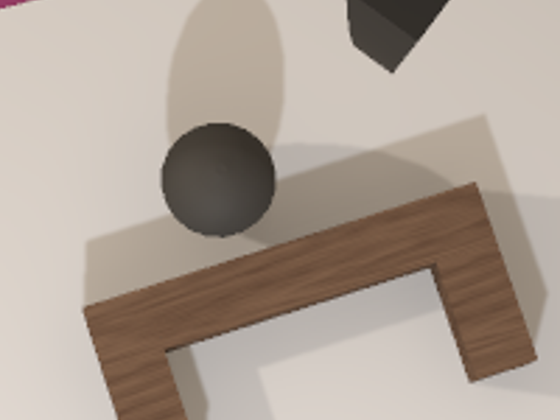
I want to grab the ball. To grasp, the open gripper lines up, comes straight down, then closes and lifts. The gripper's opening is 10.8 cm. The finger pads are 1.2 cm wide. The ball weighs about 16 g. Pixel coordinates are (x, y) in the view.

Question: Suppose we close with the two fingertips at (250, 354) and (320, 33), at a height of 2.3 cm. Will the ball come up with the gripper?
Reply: No
